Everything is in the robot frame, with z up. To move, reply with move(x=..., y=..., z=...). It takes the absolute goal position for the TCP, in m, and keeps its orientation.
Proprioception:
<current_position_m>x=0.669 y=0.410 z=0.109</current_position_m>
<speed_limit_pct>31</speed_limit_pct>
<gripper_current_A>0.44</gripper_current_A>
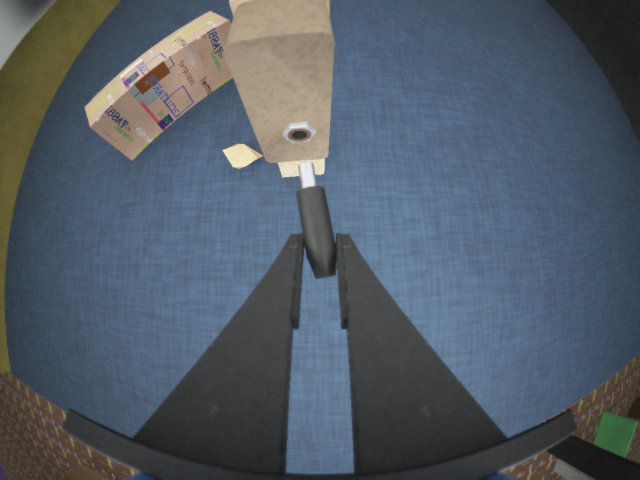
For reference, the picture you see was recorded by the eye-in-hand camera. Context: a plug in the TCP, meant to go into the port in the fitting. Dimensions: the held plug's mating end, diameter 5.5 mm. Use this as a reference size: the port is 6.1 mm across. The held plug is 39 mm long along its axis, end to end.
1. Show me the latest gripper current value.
0.44 A
